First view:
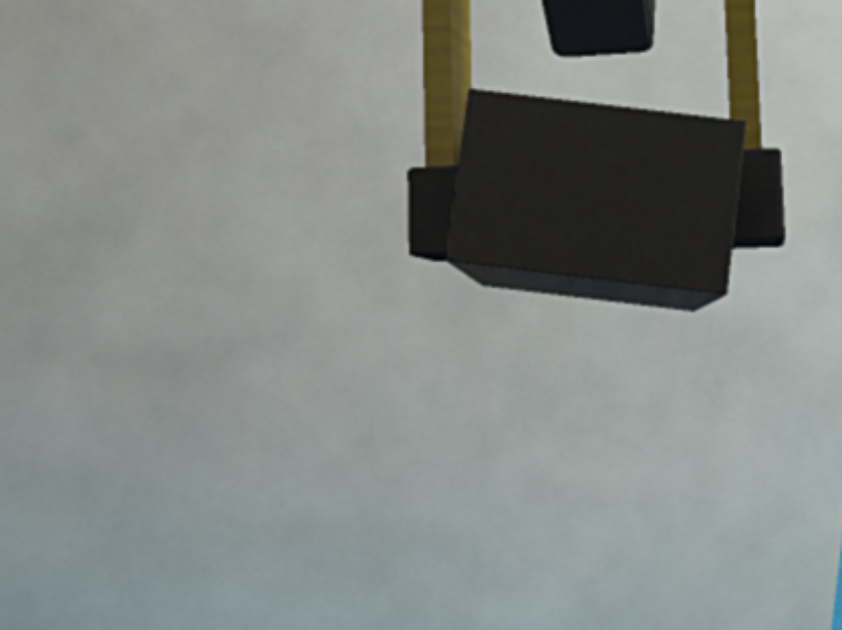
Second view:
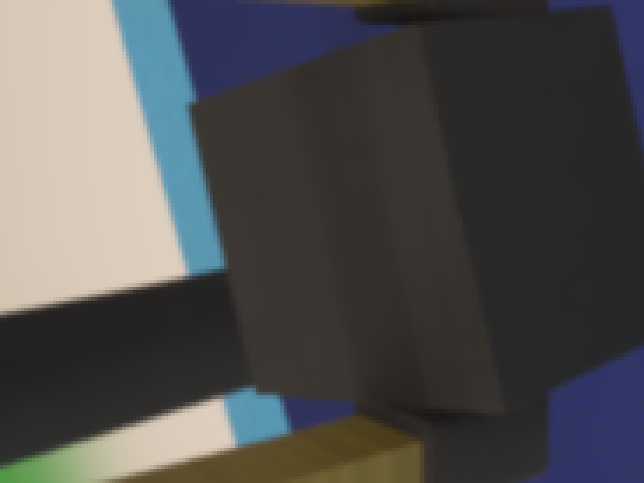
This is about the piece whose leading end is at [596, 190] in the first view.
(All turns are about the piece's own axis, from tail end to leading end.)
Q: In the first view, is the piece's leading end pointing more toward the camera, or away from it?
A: toward

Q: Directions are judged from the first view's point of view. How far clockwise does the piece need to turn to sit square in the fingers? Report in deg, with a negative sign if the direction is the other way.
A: -9

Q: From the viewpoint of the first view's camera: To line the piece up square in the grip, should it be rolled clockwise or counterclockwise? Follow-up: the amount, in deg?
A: 9 degrees counterclockwise
